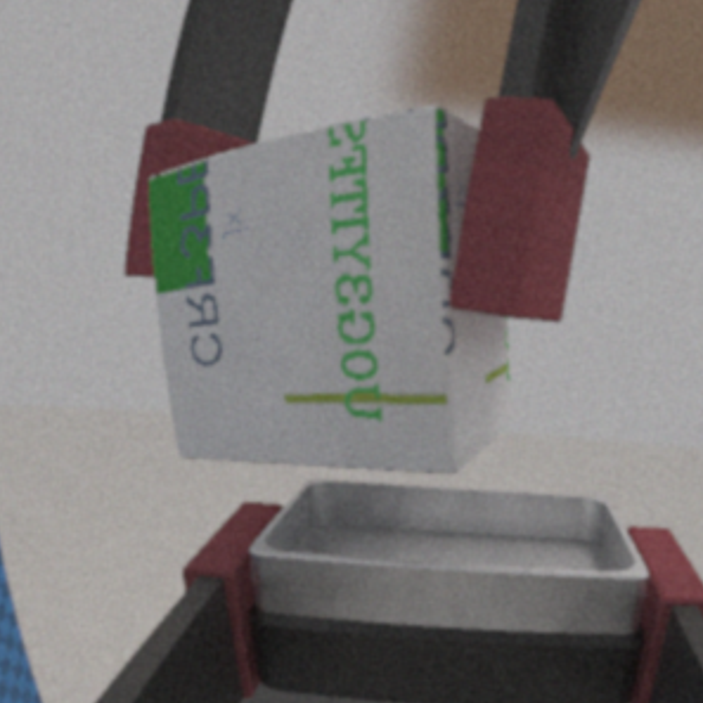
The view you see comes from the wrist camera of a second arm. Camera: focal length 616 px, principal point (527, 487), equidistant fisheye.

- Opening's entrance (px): (452, 520)
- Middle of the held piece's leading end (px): (340, 439)
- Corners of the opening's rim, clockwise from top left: (312, 479), (603, 498), (641, 572), (256, 548)
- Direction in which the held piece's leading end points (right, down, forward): [0.03, 0.94, 0.35]
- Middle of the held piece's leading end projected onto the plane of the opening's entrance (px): (340, 515)

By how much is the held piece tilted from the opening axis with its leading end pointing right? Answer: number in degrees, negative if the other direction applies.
7

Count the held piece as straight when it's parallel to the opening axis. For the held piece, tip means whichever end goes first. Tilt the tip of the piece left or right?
Left

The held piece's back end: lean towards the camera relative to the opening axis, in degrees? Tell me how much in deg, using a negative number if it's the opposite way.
1

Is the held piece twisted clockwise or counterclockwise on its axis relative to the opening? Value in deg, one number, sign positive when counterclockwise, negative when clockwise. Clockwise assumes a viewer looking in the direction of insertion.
-18

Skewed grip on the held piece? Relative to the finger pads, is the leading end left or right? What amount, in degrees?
10 degrees right

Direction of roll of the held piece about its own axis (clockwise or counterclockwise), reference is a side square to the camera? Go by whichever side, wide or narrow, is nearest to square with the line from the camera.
Clockwise
